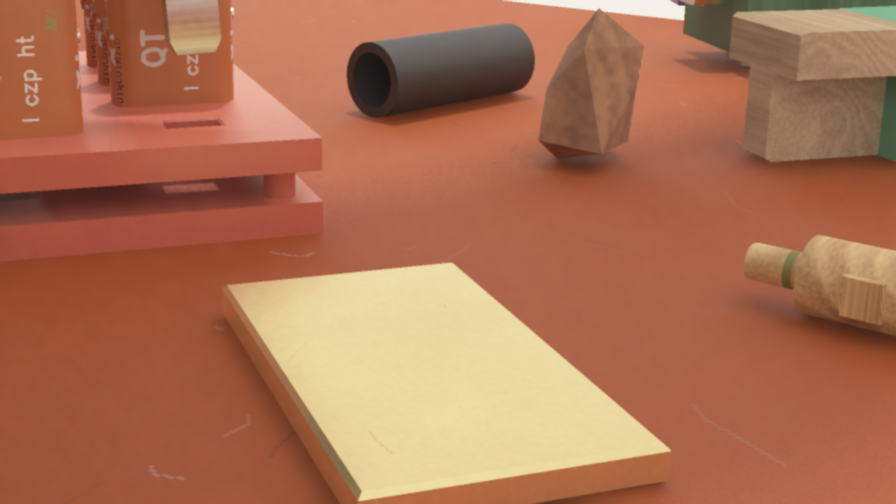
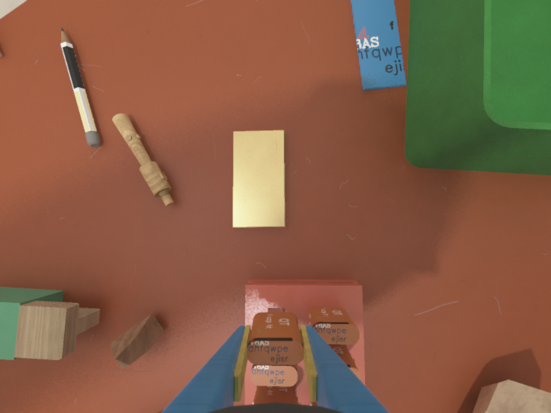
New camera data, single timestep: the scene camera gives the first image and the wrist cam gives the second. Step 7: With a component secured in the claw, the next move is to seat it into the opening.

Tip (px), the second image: [275, 312]
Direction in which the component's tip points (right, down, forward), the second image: [0.00, 0.00, 1.00]
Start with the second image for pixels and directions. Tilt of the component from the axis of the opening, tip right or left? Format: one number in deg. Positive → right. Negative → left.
-3
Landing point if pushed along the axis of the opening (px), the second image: [276, 304]
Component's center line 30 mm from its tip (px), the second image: [275, 345]
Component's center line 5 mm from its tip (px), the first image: [191, 19]
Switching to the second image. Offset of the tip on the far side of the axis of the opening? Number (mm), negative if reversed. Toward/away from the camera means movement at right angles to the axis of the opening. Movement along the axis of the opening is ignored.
-5
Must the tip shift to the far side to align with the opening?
Yes
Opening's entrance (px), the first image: [192, 122]
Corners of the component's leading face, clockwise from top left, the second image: [269, 308], [281, 308], [281, 315], [269, 315]
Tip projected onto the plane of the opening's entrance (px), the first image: [197, 129]
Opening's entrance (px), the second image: [276, 313]
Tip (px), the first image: [194, 52]
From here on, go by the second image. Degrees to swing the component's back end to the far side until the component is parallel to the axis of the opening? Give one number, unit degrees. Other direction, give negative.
-4
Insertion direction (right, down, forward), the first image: [-0.02, 0.95, 0.31]
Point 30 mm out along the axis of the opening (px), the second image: [273, 337]
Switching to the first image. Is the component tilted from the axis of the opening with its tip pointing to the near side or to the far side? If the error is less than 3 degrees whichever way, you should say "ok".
Near side
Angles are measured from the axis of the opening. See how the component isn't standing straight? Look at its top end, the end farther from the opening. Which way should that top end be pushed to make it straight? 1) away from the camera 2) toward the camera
2
